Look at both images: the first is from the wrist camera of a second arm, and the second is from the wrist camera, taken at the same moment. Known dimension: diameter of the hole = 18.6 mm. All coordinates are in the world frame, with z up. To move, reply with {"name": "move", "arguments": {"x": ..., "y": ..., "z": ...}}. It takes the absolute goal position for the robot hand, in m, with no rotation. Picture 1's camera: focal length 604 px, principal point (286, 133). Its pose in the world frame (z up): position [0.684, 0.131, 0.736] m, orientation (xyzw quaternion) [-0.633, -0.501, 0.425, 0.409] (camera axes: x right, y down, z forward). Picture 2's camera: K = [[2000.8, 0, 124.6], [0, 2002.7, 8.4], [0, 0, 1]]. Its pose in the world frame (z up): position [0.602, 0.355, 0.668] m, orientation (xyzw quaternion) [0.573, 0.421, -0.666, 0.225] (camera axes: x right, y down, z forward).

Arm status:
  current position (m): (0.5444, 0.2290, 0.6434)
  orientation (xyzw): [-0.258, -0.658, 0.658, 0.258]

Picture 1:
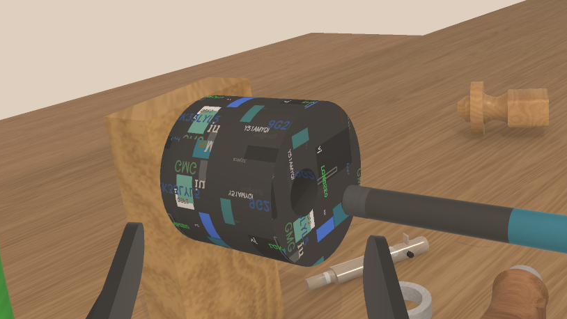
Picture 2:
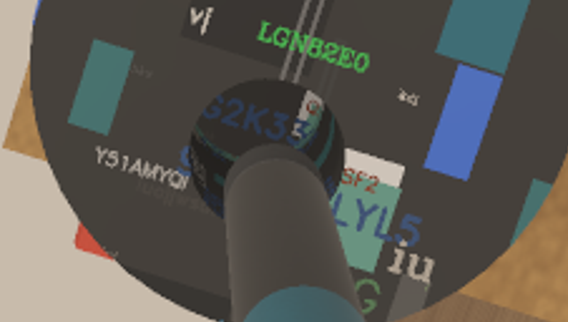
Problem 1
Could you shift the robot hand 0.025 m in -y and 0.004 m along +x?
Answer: {"name": "move", "arguments": {"x": 0.5484, "y": 0.2040, "z": 0.6434}}

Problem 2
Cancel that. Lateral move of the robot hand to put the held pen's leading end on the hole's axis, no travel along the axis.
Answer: {"name": "move", "arguments": {"x": 0.5444, "y": 0.2290, "z": 0.6434}}
